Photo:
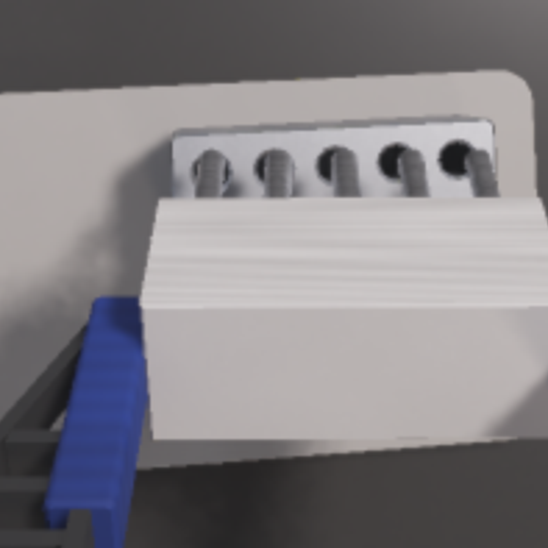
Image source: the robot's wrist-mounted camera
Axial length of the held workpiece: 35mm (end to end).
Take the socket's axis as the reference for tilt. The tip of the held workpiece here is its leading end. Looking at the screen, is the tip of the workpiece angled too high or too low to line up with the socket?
Too high
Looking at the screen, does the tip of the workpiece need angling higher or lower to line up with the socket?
Lower
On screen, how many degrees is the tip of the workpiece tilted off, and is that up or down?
26°, up
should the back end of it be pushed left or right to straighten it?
right
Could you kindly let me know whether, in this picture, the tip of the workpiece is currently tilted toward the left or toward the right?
The tip is tilted toward the right.
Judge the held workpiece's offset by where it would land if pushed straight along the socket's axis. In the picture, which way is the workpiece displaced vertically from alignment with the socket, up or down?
Up
